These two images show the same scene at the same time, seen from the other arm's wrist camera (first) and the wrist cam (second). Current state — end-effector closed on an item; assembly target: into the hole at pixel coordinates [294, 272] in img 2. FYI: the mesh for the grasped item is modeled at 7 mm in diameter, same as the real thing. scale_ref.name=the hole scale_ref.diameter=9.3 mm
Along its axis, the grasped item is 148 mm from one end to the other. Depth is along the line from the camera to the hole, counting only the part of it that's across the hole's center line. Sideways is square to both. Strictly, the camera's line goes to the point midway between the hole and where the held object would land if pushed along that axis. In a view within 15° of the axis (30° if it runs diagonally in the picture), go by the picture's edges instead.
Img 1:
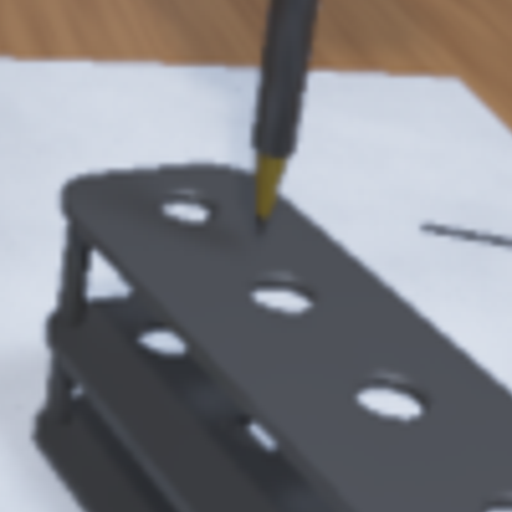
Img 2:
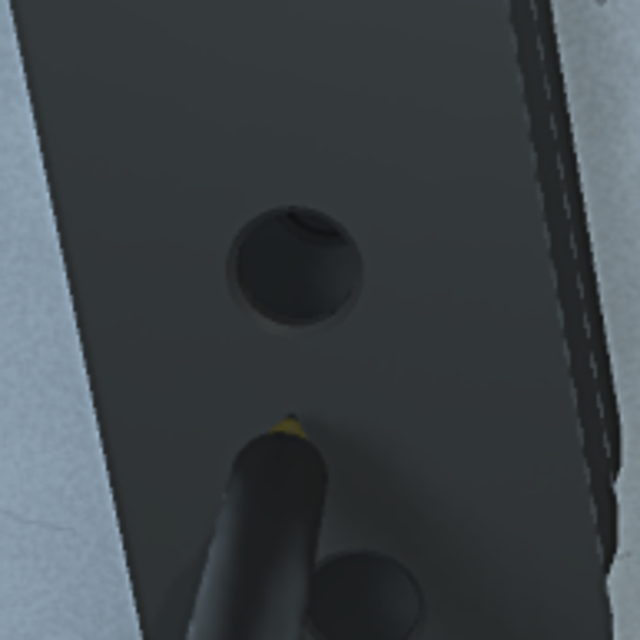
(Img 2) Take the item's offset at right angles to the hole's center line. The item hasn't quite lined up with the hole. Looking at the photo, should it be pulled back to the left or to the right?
It should be pulled back to the left.
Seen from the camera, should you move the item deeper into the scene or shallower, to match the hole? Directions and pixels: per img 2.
Shallower
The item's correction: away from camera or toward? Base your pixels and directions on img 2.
Toward the camera.
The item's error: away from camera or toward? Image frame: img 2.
Away from the camera.
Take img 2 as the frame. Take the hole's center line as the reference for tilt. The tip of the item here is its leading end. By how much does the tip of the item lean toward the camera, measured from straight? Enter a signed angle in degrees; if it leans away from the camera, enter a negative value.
-5°
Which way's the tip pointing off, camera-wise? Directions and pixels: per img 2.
Away from the camera.
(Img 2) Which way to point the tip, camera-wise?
Toward the camera.
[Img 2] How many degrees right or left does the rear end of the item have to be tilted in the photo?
2° left.
